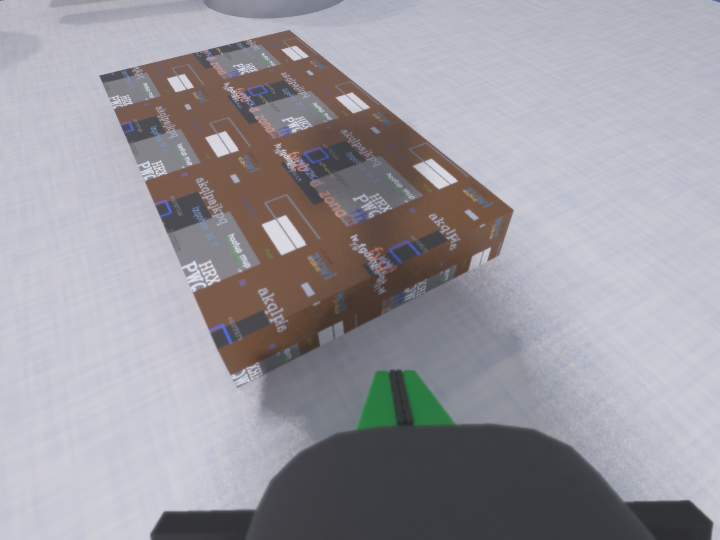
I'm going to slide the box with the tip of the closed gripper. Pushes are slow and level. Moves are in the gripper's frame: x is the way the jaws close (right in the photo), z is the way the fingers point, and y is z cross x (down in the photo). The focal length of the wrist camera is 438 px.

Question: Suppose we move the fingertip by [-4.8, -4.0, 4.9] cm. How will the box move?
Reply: It slides, and turns clockwise by about 10° (seen from above).
